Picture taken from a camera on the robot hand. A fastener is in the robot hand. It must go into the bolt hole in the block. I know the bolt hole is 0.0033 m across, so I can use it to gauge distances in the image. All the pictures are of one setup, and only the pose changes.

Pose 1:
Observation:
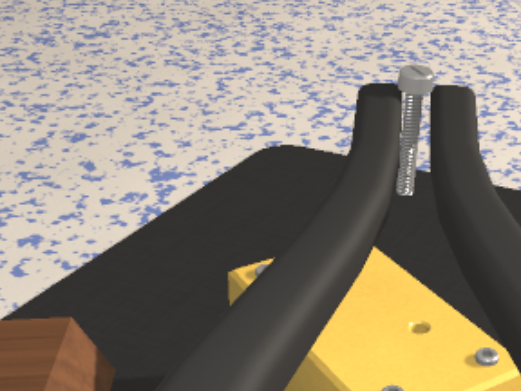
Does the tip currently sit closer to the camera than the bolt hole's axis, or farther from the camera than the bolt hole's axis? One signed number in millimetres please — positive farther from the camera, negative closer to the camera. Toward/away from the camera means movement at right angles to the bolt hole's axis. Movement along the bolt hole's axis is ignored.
-1.0
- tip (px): [404, 191]
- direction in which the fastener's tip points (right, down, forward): [-0.09, 0.91, 0.40]
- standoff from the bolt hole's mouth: 27.1 mm

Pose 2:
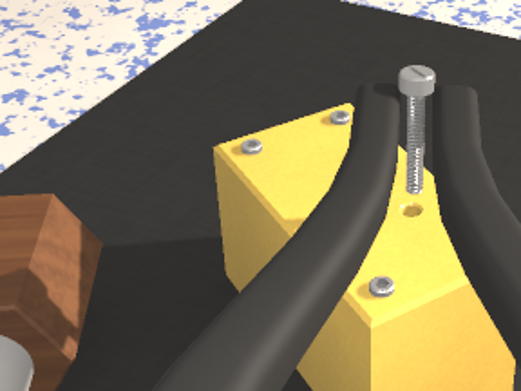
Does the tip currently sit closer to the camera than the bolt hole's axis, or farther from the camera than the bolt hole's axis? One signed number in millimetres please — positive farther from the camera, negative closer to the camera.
-0.9
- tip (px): [414, 190]
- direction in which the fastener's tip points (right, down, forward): [-0.02, 0.89, 0.45]
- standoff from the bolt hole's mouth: 4.8 mm

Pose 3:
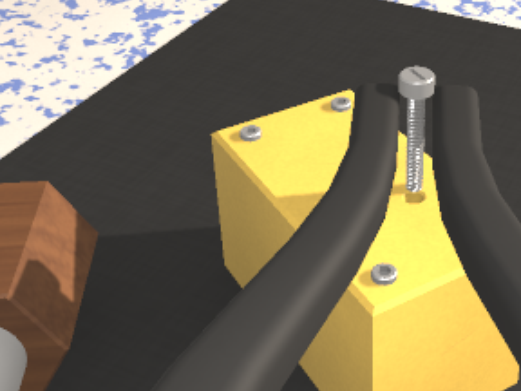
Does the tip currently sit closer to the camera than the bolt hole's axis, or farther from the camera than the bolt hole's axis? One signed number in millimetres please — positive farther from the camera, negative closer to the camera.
+2.4
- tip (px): [414, 187]
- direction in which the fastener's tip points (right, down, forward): [-0.02, 0.86, 0.51]
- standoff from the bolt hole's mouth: 0.2 mm

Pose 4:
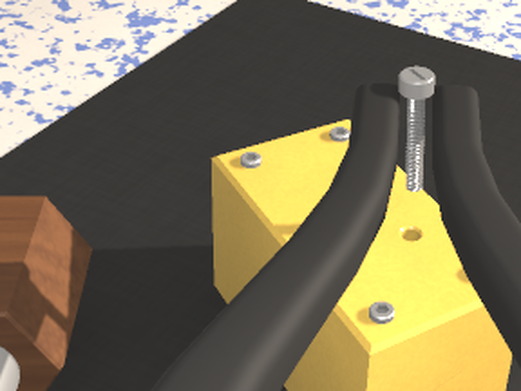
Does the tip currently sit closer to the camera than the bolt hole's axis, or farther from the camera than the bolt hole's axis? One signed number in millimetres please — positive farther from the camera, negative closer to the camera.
+2.8
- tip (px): [414, 187]
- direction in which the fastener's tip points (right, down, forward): [-0.02, 0.86, 0.51]
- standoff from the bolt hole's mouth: 7.8 mm

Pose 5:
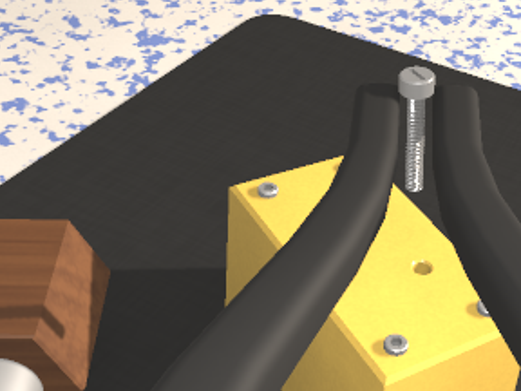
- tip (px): [414, 187]
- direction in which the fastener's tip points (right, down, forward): [-0.02, 0.86, 0.51]
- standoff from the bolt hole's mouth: 17.4 mm

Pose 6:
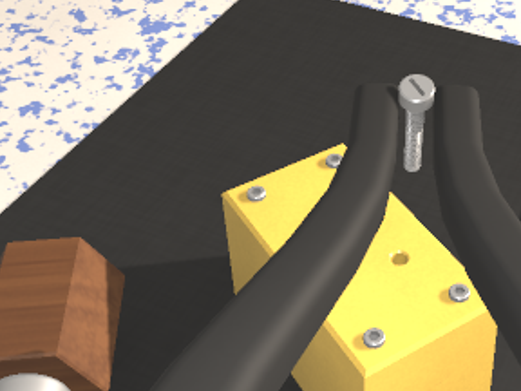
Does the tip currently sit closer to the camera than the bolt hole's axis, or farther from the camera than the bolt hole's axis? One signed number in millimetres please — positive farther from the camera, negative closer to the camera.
-4.2
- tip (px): [412, 165]
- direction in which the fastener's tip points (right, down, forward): [-0.04, 0.62, 0.79]
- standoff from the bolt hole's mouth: 27.8 mm

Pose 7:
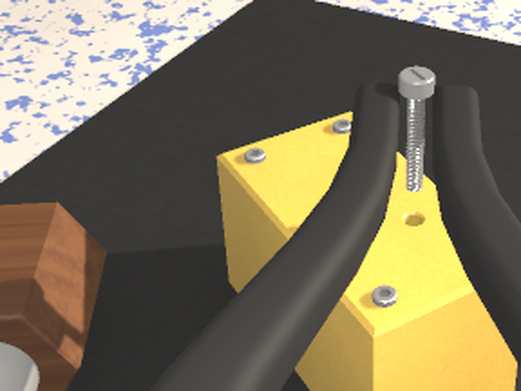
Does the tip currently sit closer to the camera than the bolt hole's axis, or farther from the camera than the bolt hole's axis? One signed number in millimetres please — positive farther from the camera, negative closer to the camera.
0.0
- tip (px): [414, 187]
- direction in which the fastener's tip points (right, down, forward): [-0.02, 0.86, 0.51]
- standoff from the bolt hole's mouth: 6.8 mm

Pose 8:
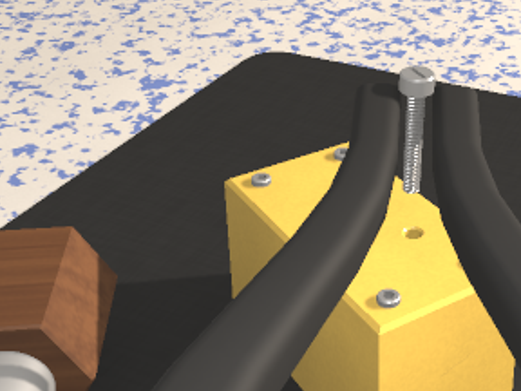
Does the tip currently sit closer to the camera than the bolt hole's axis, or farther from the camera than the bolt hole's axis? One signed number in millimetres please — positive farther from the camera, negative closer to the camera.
-8.9
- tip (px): [411, 189]
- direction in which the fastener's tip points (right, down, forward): [-0.05, 0.88, 0.47]
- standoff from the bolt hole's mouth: 14.7 mm
